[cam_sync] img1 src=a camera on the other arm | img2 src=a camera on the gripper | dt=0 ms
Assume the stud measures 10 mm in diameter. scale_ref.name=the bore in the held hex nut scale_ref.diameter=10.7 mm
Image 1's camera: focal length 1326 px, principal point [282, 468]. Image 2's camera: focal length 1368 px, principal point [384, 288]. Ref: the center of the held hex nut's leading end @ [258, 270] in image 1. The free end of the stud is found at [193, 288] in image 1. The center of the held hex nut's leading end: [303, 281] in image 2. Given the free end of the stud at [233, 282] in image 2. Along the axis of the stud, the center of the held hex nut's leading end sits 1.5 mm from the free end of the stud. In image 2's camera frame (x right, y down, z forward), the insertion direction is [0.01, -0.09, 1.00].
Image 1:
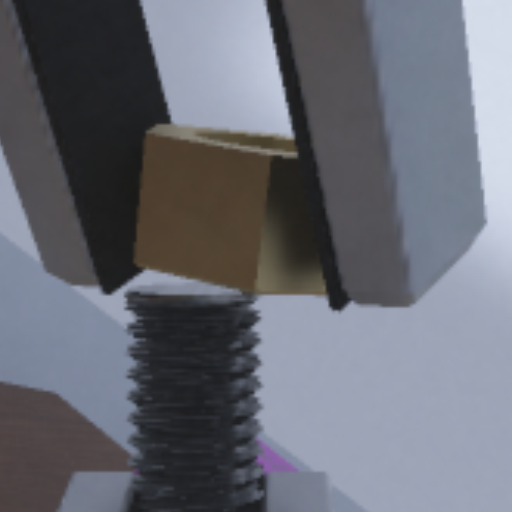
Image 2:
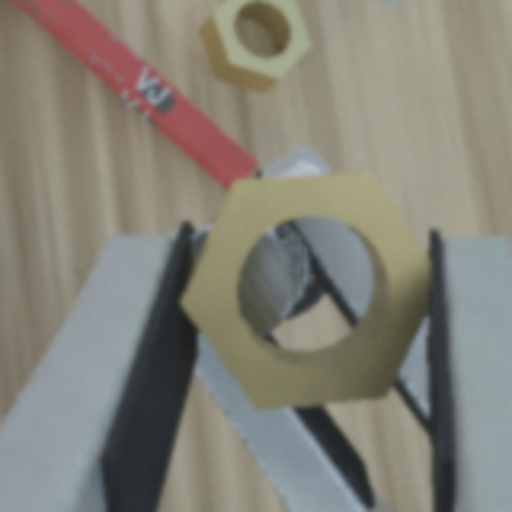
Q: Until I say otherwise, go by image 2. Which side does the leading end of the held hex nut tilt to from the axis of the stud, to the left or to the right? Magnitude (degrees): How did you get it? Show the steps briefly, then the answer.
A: Leading end at [303, 281]
10 mm back along its center line: [315, 294]
If it were straight, that would be at [293, 293]
The difference has a component of 22.1 px to the right
At about 14.51 px/mm, that's 22.1 / 14.51 = 1.5 mm
Its rear end leans asin(1.5 / 10) = 9° that way, so its leading end points to the left
=> left, 9°
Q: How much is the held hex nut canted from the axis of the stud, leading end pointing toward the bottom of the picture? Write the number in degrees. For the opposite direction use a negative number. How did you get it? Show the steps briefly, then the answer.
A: Leading end at [303, 281]
10 mm back along its center line: [315, 294]
If it were straight, that would be at [293, 293]
The difference has a component of 0.8 px toward the bottom of the picture
At about 14.45 px/mm, that's 0.8 / 14.45 = 0.1 mm
Its rear end leans asin(0.1 / 10) = 1° that way, so its leading end points toward the top of the picture
=> -1
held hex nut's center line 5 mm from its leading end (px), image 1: [267, 196]
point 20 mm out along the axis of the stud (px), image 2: [196, 309]
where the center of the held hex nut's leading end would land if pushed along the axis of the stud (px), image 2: [304, 279]
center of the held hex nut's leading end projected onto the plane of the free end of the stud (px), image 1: [258, 292]
